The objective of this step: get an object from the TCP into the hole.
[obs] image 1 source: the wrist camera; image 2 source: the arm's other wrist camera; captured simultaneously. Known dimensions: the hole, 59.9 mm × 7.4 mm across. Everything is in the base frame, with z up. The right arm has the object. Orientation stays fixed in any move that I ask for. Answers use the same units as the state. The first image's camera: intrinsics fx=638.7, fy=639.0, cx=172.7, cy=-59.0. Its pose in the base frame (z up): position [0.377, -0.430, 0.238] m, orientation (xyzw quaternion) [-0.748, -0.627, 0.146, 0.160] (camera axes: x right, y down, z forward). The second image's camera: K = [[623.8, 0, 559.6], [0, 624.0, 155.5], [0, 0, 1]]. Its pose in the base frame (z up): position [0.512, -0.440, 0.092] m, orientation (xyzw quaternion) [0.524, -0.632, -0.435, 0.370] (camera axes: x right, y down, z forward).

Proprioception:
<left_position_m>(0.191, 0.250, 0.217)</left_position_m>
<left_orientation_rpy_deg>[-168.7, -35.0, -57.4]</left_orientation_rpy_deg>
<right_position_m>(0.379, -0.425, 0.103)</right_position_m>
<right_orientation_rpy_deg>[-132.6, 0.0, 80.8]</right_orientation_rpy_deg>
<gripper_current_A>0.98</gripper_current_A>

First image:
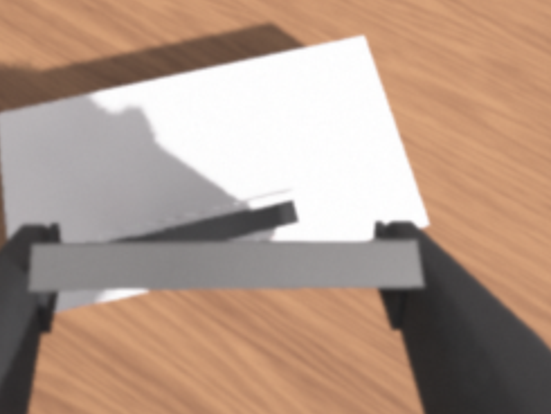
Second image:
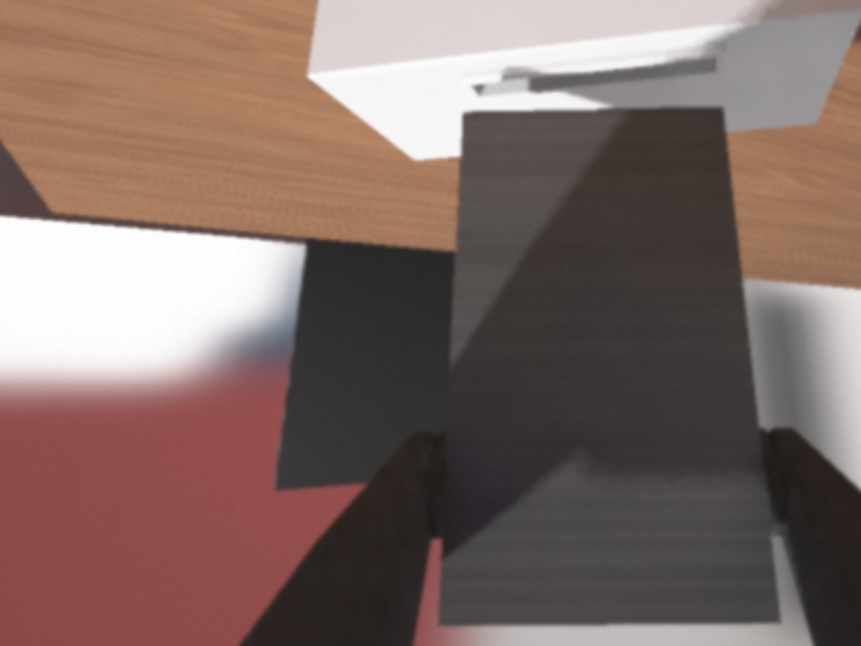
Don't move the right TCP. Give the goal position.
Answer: (0.379, -0.425, 0.103)

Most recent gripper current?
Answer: 0.98 A
